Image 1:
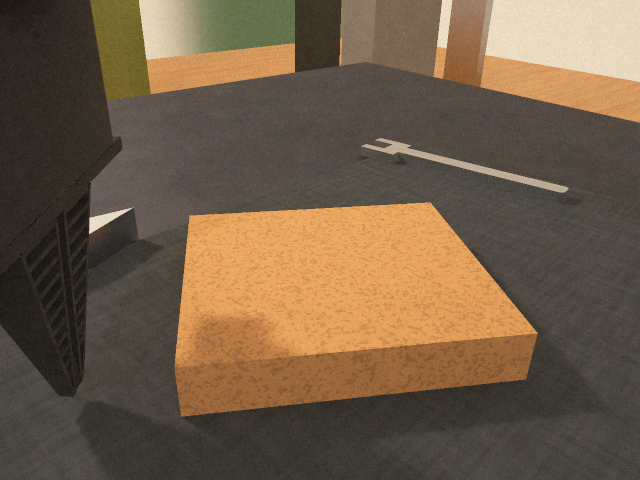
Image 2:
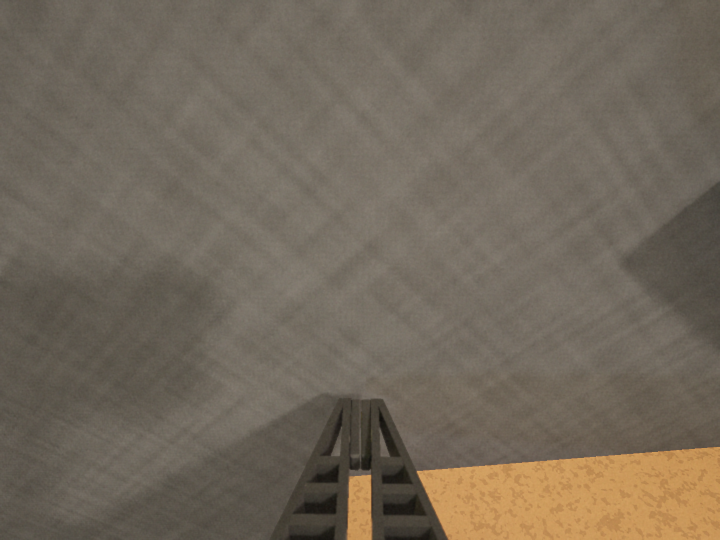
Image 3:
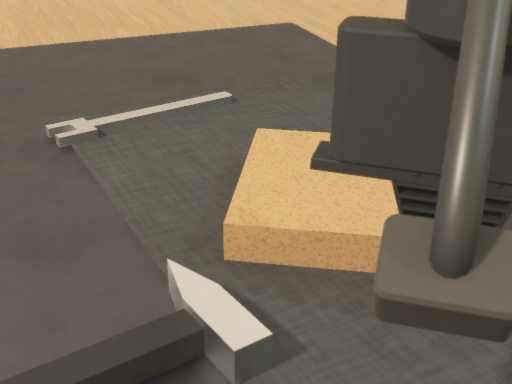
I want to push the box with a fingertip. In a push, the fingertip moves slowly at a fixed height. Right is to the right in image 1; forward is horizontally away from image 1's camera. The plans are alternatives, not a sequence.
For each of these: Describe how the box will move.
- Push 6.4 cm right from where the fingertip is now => It slides, and turns counterclockwise by about 10° (seen from above).
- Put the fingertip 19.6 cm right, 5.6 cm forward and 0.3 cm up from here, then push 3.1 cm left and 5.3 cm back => It slides, and turns clockwise by about 15° (seen from above).
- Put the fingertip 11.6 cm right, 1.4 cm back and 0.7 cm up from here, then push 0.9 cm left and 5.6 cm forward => It slides along with almost no turn.
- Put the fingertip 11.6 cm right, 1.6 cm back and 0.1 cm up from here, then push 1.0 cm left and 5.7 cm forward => It slides along with almost no turn.
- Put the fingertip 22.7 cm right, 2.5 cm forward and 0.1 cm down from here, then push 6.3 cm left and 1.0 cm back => It slides, and turns clockwise by about 10° (seen from above).
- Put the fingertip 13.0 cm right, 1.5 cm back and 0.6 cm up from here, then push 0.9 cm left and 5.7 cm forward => It slides, and turns counterclockwise by about 5° (seen from above).
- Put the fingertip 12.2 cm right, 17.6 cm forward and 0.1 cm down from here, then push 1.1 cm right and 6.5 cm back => It slides, and turns clockwise by about 15° (seen from above).
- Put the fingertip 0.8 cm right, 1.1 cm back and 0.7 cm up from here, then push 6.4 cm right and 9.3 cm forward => It slides, and turns clockwise by about 20° (seen from above).
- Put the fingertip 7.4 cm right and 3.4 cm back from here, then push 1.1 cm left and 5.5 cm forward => It slides, and turns clockwise by about 15° (seen from above).
